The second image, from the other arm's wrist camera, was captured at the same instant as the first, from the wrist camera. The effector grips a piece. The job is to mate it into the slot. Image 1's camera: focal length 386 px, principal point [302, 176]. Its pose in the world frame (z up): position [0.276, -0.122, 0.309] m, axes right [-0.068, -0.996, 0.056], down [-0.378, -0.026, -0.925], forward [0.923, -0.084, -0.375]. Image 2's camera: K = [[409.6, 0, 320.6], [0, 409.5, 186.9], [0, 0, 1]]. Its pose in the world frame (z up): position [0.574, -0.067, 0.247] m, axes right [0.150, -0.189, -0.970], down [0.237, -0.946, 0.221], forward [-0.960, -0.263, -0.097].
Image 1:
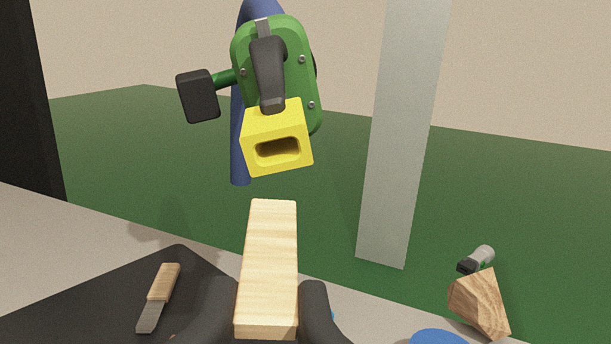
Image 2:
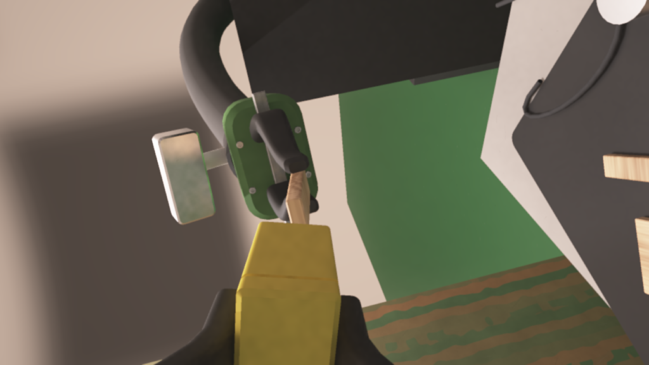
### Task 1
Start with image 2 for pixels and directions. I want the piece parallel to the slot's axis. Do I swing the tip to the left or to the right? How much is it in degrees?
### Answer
right, 1°
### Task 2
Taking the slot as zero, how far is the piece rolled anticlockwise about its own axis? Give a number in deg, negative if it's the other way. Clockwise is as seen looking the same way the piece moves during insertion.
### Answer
-17
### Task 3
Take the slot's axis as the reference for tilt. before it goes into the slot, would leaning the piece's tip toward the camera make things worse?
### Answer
no
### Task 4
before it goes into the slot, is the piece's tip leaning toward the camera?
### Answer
no
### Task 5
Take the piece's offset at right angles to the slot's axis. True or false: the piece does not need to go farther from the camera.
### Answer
False
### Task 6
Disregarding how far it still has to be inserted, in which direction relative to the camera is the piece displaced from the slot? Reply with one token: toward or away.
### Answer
toward
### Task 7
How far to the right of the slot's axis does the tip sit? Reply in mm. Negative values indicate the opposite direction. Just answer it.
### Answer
1
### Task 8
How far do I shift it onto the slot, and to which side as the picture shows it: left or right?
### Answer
1 mm to the left
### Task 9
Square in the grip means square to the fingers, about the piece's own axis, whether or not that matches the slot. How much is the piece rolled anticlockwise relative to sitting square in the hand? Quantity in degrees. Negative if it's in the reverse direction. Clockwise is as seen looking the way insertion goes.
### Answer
0
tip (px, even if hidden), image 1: [273, 206]
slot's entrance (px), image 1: [277, 151]
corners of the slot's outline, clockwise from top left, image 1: [253, 145], [295, 136], [300, 156], [259, 165]
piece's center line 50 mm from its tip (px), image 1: [266, 312]
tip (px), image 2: [297, 217]
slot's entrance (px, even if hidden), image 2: [291, 270]
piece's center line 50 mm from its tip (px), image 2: [300, 183]
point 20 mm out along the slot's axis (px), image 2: [293, 245]
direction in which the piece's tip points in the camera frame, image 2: [0.02, 0.30, -0.95]
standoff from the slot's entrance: 46 mm
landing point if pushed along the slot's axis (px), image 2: [294, 266]
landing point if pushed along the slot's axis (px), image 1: [273, 153]
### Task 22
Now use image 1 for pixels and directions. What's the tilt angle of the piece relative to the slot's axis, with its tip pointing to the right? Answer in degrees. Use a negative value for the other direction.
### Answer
2
